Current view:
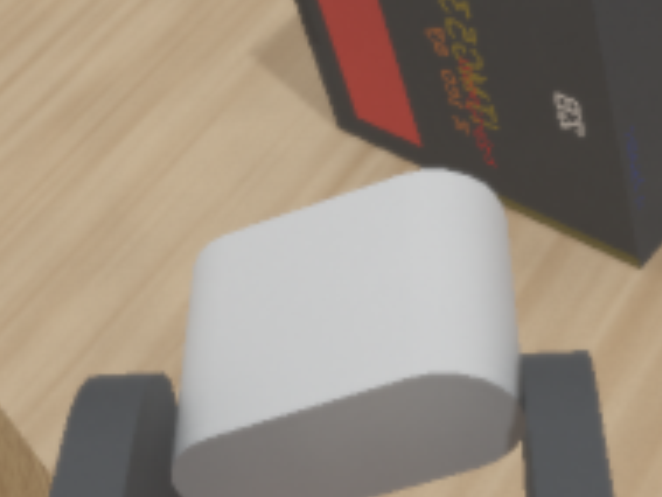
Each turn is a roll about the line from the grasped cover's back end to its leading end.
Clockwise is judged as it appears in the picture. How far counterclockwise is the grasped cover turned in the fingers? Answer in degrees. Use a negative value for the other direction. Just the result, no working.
21
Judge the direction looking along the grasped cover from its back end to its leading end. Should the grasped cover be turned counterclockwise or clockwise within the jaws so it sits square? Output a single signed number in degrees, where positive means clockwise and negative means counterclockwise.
21
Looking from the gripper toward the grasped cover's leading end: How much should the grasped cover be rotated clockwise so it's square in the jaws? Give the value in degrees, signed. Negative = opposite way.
21
